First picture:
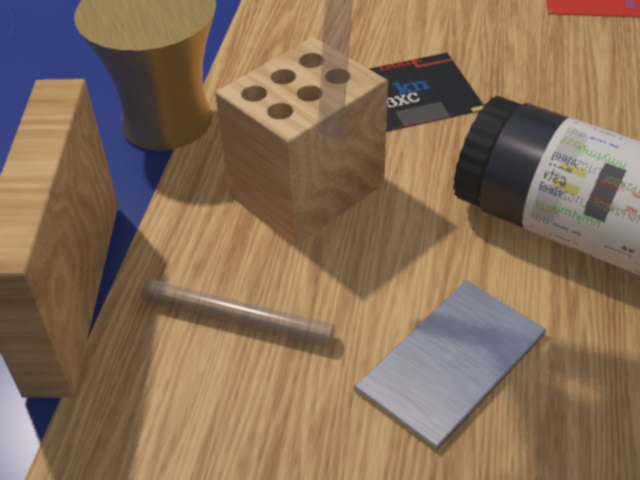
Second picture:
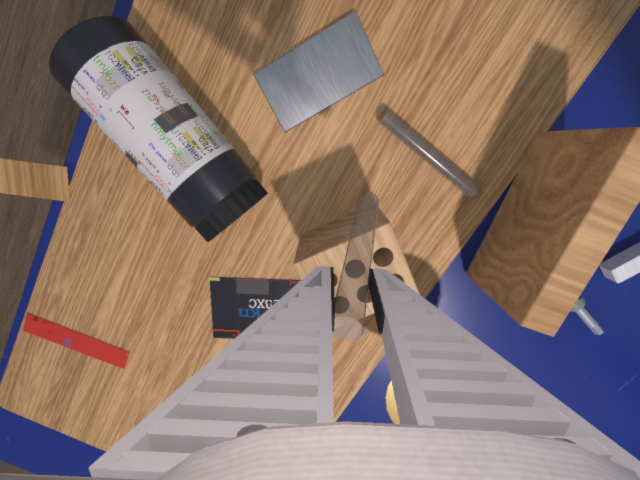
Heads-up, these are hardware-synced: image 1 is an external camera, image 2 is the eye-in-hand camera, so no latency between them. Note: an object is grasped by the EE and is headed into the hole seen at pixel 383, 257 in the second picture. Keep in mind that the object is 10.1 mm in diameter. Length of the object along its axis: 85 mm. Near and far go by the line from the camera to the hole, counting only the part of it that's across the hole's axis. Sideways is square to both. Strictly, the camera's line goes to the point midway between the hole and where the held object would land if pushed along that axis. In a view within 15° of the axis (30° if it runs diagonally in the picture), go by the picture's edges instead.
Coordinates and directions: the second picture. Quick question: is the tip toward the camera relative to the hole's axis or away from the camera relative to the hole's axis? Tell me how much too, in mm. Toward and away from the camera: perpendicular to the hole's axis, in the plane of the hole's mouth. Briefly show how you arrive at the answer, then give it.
The second picture: tip at (368, 200), hole at (383, 257)
The first picture: tip at (330, 132), hole at (280, 111)
Let g be the gap along the axis, d the offset away from the second picture's camera, and s the offset to the right in the second picture
s ≈ 8.1 mm
In the second picture it looks -28.4 mm out along the axis: 0.37 g + 0.93 d - 0.05 s = -28.4
In the first picture it looks -9.9 mm out along the axis: 0.78 g + 0.44 d - 0.44 s = -9.9
Solving: g = 11.4 mm, d = -34.6 mm
Answer: Toward, 34.6 mm
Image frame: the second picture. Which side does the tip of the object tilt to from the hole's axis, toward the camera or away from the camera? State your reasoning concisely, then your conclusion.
Tip at (368, 200)
50 mm back along its center line: (358, 258)
If it were straight, that would be at (386, 224)
The difference has a component of 18.9 px away from the camera
At about 2.6 px/mm, that's 18.9 / 2.6 = 7.3 mm
Its back end leans asin(7.3 / 50) = 8° that way, so its tip points toward the camera
Answer: Toward
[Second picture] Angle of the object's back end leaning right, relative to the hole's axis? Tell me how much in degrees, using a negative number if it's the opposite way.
-17
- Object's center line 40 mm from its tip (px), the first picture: (336, 32)
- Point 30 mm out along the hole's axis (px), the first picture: (275, 51)
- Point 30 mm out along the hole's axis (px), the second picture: (393, 278)
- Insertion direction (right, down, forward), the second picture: [0.02, -0.28, 0.96]
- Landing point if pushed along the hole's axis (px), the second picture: (366, 197)
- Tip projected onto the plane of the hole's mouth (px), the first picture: (330, 154)
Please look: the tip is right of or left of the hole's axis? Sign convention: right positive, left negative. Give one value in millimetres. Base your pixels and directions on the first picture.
+19.9
